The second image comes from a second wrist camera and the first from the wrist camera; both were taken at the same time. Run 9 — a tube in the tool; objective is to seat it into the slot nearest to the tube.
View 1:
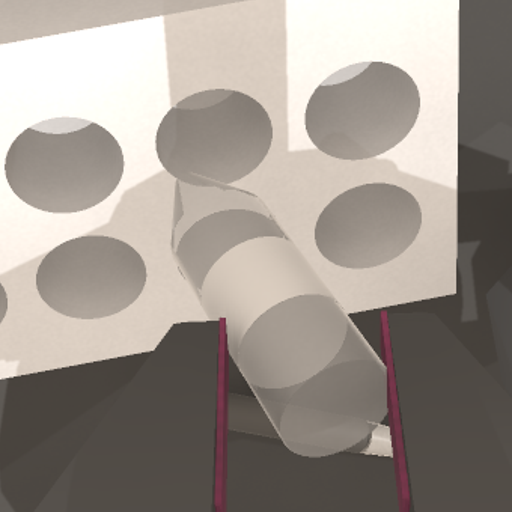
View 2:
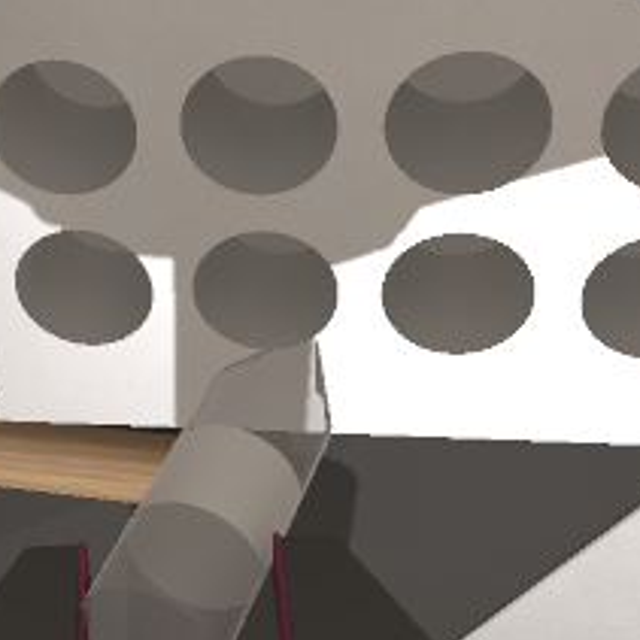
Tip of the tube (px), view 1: [186, 183]
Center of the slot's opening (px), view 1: [214, 139]
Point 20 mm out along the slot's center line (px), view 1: [235, 221]
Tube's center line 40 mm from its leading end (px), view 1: [306, 362]
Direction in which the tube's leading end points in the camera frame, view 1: [-0.36, -0.54, 0.76]
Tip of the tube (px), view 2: [304, 344]
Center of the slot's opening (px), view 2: [264, 292]
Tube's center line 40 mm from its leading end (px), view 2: [179, 582]
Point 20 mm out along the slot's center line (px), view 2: [248, 395]
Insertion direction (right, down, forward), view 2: [0.20, -0.63, 0.75]
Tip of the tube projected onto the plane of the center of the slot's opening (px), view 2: [310, 295]
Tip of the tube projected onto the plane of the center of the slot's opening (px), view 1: [178, 143]

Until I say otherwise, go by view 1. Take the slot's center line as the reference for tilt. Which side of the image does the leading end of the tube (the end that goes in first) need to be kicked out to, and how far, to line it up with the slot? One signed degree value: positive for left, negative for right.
-14°

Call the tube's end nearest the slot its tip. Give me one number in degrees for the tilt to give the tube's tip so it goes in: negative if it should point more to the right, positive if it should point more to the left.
-14°
